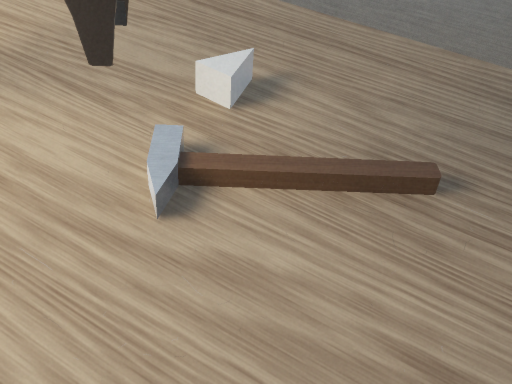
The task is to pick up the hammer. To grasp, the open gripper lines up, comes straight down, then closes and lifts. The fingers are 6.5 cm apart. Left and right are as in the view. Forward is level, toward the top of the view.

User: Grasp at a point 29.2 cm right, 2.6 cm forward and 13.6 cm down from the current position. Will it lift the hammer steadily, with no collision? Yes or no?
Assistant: No
